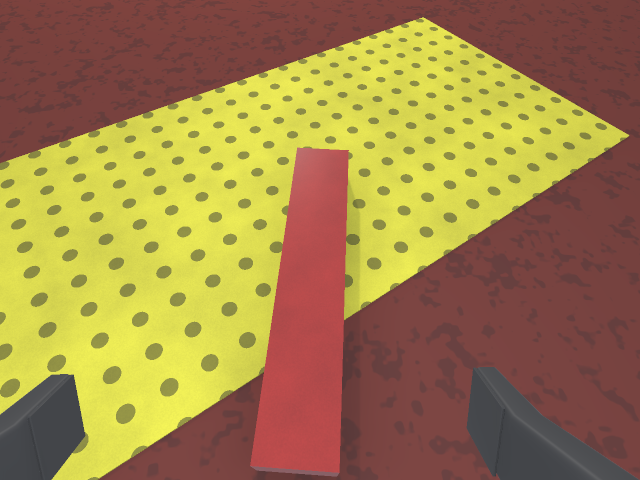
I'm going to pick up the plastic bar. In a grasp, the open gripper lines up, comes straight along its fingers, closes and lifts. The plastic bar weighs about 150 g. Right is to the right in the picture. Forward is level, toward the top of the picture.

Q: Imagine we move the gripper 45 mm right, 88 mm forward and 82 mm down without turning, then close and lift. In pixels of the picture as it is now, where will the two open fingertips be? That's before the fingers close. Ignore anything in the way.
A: (287, 274) and (465, 271)

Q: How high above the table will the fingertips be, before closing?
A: 15 mm

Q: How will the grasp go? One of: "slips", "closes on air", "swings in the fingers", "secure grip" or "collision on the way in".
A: collision on the way in

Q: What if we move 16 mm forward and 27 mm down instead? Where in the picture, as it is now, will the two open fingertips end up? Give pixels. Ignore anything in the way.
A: (136, 373) and (433, 368)

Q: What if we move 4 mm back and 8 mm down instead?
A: (90, 426) and (462, 419)
